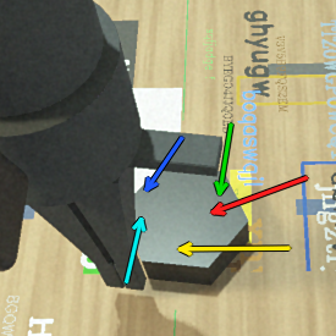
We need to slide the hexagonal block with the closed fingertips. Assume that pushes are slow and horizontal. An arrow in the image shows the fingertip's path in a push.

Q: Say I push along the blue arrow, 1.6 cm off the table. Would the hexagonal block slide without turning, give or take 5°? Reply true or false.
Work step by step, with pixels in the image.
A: The push goes from (181, 138) to (146, 189).
In the image, it goes mostly down.
The center of mass is at (186, 225). Projected to the push's height, it's at (185, 221).
The push's line passes left of the center of mass.
Pushing down, left of the center of mass, turns it counterclockwise.
Answer: false
